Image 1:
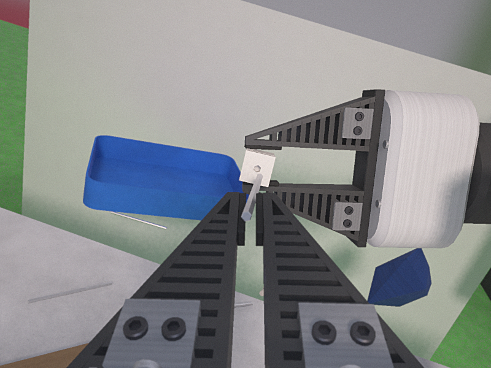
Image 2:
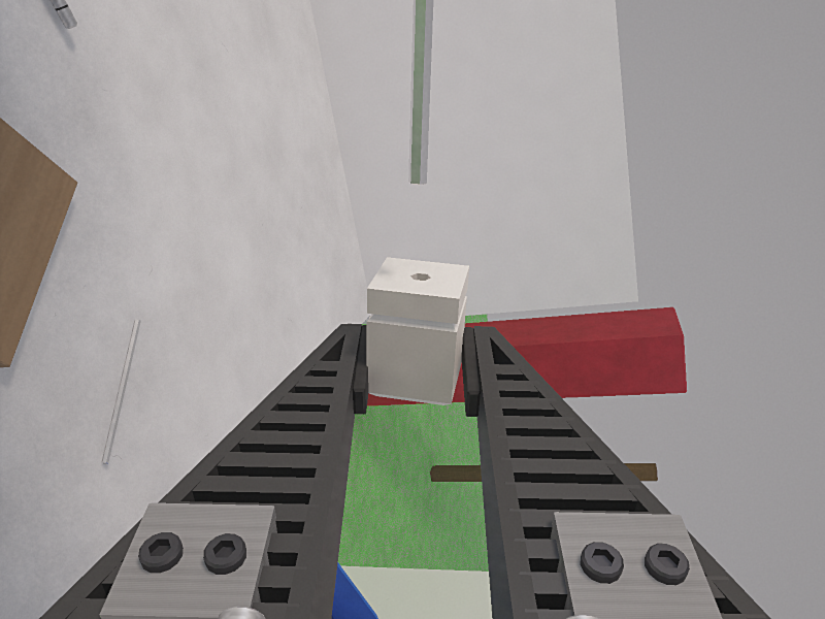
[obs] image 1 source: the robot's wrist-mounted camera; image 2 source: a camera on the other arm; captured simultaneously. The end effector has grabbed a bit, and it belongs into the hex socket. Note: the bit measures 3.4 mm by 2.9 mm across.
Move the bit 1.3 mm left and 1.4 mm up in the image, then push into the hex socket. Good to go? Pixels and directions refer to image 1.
No. Swing the bit's rear end 3.3° right, pivoting on its tip. Twist it 6.4° counterclockwise, as seen from its rear end. Then make that move, and guide it straight in.
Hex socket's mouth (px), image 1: (257, 168)
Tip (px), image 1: (259, 176)
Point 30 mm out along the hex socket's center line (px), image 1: (257, 177)
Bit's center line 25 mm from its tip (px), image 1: (256, 185)
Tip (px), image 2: (417, 183)
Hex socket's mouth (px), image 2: (420, 276)
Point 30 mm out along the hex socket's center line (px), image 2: (428, 114)
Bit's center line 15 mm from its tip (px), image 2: (420, 94)
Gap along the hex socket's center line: 18.4 mm
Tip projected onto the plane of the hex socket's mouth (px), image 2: (413, 279)
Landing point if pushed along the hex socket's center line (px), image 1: (259, 171)
